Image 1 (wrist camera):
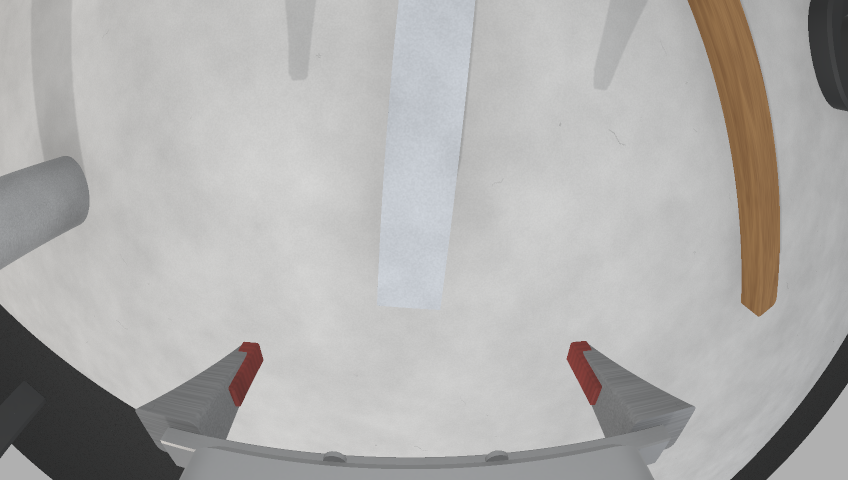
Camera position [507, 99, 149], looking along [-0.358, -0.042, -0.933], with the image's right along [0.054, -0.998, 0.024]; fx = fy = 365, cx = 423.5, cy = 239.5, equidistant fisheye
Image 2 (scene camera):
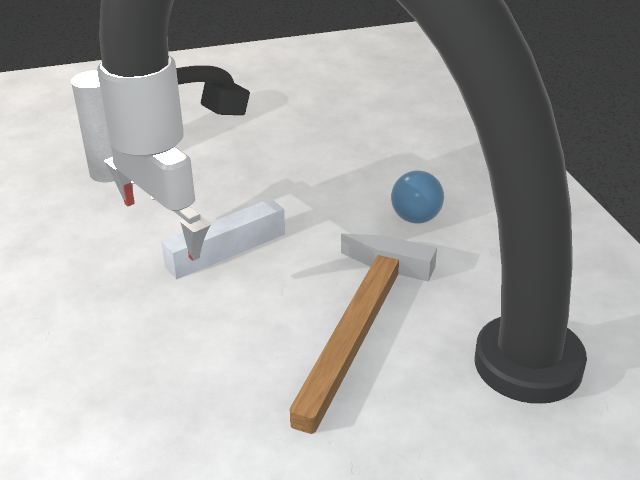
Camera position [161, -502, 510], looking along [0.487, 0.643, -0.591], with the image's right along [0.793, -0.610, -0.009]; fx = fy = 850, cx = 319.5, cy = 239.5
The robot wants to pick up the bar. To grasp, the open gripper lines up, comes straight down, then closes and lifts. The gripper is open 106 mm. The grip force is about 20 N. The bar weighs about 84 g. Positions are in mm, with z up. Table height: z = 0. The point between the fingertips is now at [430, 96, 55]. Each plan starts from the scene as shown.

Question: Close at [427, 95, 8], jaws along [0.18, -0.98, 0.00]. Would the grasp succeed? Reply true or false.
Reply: false

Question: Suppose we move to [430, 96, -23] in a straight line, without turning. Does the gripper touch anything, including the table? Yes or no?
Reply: Yes

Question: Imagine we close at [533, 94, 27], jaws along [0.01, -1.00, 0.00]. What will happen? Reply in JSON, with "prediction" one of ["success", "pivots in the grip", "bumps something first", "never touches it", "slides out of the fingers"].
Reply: {"prediction": "success"}

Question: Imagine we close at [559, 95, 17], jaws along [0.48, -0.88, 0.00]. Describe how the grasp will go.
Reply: It slips out as the fingers close.

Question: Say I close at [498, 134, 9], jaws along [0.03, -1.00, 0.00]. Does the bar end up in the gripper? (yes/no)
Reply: yes

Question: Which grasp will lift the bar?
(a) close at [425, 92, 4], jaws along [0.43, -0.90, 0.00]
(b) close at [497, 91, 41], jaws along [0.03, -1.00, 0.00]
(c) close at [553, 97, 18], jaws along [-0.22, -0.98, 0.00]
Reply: (c)

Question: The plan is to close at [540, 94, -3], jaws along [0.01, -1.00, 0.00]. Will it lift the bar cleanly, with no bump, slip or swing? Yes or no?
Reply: No

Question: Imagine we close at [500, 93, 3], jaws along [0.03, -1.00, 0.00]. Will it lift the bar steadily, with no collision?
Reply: Yes.

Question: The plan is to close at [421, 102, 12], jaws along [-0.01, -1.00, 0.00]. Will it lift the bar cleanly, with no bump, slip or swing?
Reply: No

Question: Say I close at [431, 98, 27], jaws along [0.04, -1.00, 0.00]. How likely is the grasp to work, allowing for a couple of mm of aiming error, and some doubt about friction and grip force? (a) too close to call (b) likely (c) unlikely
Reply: a
